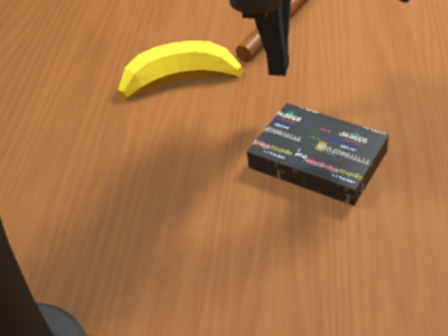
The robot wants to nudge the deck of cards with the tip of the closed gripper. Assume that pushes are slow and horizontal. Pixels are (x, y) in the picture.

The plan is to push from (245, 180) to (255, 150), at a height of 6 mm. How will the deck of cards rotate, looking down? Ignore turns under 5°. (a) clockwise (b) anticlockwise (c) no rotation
a
